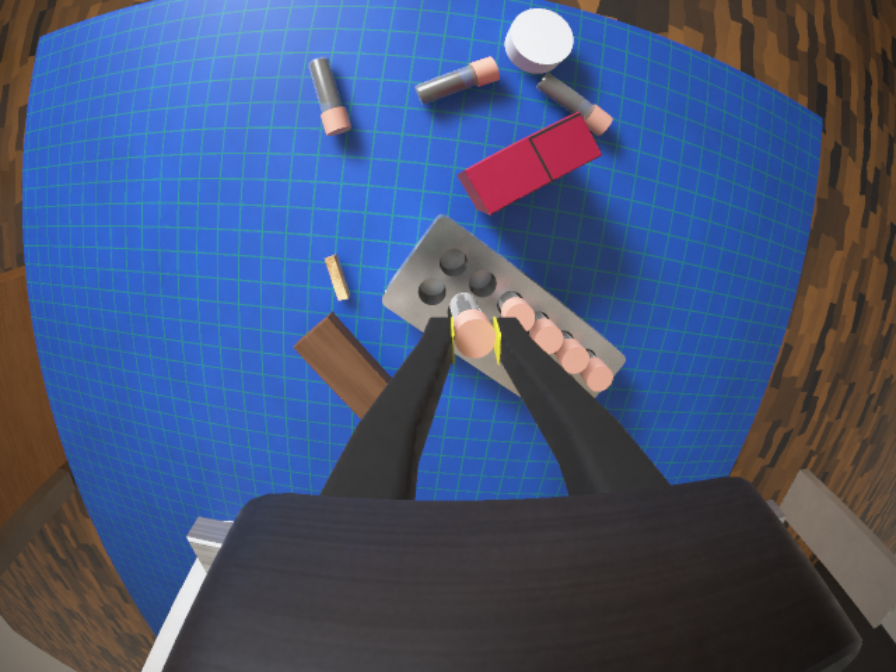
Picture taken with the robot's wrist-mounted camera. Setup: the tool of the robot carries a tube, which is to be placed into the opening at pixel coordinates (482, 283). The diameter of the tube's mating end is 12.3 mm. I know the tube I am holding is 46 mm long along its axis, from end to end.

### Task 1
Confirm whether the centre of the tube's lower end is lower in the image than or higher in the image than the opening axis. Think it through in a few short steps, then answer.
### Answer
Tip at (463, 304), opening at (482, 283)
Gap along the axis ≈ 29.3 mm
Pushed straight in, it lands at (459, 290)
Its miss has a component of 6.1 px toward the bottom of the picture
Scale that way ≈ 1.85 px/mm
Offset = 6.1 / 1.85 = 3.3 mm
=> Lower
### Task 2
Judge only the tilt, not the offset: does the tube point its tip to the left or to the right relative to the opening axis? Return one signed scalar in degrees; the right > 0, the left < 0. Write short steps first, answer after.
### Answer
Tip at (463, 304)
30 mm back along its center line: (470, 325)
If it were straight, that would be at (468, 325)
The difference has a component of 2.0 px to the right
At about 2.55 px/mm, that's 2.0 / 2.55 = 0.8 mm
Its tail end leans asin(0.8 / 30) = 2° that way, so its tip points to the left
=> -2
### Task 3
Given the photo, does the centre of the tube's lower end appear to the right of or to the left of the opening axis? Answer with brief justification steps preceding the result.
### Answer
Tip at (463, 304), opening at (482, 283)
Gap along the axis ≈ 29.3 mm
Pushed straight in, it lands at (459, 290)
Its miss has a component of 23.4 px to the left
Scale that way ≈ 1.9 px/mm
Offset = 23.4 / 1.9 = 12.3 mm
=> Left
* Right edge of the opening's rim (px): (496, 283)
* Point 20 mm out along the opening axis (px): (487, 292)
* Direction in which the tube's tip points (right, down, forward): [-0.06, -0.32, 0.94]
